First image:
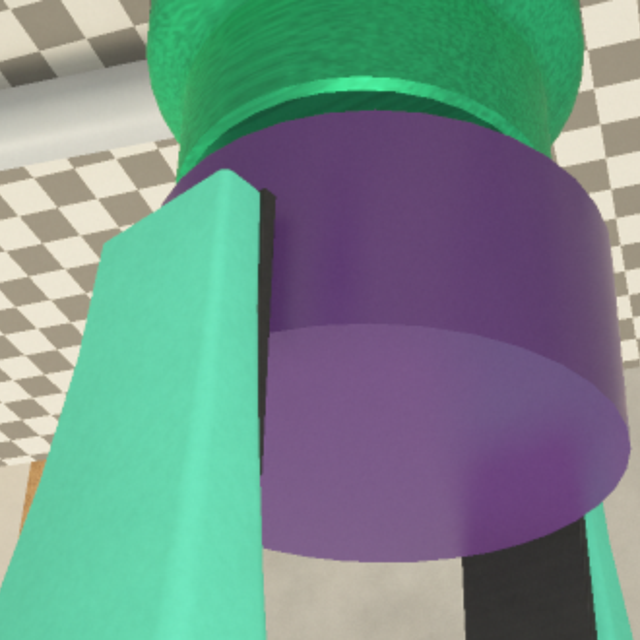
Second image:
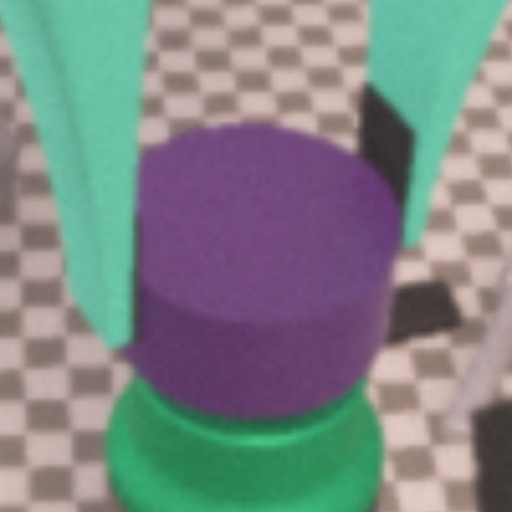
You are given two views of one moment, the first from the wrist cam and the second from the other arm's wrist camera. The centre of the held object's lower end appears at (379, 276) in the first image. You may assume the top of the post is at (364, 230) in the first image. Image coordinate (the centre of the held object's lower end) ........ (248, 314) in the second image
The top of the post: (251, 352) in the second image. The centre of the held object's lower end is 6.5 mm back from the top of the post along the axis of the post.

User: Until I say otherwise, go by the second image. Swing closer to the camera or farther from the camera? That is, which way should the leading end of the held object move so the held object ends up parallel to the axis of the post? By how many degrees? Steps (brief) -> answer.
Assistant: Leading end at (248, 314)
10 mm back along its center line: (251, 267)
If it were straight, that would be at (251, 266)
The difference has a component of 1.0 px closer to the camera
At about 4.63 px/mm, that's 1.0 / 4.63 = 0.2 mm
Its back end leans asin(0.2 / 10) = 1° that way, so its leading end points farther from the camera
Answer: 1 degree closer
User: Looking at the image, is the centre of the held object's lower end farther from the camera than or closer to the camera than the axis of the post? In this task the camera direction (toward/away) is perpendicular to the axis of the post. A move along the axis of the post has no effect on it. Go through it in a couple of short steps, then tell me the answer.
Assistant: The second image: leading end at (248, 314), post at (251, 352)
The first image: leading end at (379, 276), post at (364, 230)
Let g be the gap along the axis, d the offset away from the second image's camera, and s the offset to the right in the second image
s ≈ -0.9 mm
In the second image it looks 5.7 mm out along the axis: 0.7 g + 0.72 d = 5.7
In the first image it looks 1.5 mm across the axis (right is positive): 0.99 d + 0.15 s = 1.5
Solving: g = 6.4 mm, d = 1.7 mm
Answer: farther
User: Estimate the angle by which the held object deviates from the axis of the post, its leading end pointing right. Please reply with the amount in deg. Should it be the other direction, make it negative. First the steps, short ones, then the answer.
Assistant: Leading end at (248, 314)
10 mm back along its center line: (251, 267)
If it were straight, that would be at (251, 266)
The difference has a component of 0.7 px right
At about 6.78 px/mm, that's 0.7 / 6.78 = 0.1 mm
Its back end leans asin(0.1 / 10) = 1° that way, so its leading end points left
Answer: -1
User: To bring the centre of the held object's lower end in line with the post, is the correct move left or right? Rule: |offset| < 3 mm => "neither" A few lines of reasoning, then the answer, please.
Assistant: Leading end at (248, 314), post at (251, 352)
Gap along the axis ≈ 6.5 mm
Pushed straight on, it lands at (246, 344)
Its miss has a component of 5.8 px left
Scale that way ≈ 6.5 px/mm
Offset = 5.8 / 6.5 = 0.9 mm
Answer: neither
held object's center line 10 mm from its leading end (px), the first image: (377, 367)
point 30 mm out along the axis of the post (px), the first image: (362, 509)
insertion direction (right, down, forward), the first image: [0.00, -0.88, 0.47]
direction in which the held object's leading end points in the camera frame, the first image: [0.02, -0.89, 0.46]
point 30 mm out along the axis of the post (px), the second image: (261, 204)
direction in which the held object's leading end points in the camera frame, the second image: [-0.06, 0.68, 0.73]
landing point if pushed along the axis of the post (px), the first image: (379, 222)
